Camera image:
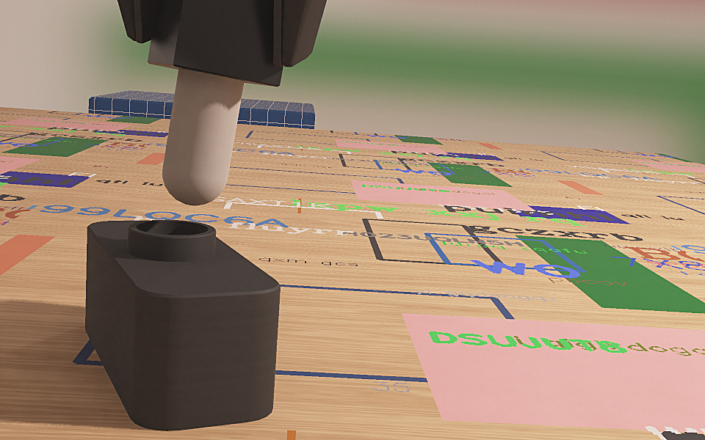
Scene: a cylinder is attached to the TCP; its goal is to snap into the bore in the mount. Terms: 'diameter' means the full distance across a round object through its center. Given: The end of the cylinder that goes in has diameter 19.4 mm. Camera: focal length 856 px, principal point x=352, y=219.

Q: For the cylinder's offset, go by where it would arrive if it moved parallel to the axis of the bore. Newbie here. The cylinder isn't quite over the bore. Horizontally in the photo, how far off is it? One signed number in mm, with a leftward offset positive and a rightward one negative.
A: -4.9 mm

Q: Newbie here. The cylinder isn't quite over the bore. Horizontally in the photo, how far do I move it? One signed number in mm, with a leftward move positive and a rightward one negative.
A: +4.9 mm

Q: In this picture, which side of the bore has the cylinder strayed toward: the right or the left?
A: It has strayed toward the right.

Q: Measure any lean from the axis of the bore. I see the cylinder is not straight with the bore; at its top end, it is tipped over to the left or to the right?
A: It is tipped to the right.

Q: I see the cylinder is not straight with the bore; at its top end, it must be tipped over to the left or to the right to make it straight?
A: It must be tipped to the left.

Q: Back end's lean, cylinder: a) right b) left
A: a

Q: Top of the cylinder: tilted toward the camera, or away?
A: Away

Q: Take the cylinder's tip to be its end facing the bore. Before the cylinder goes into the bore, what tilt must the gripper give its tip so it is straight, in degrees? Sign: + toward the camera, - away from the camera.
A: -3°
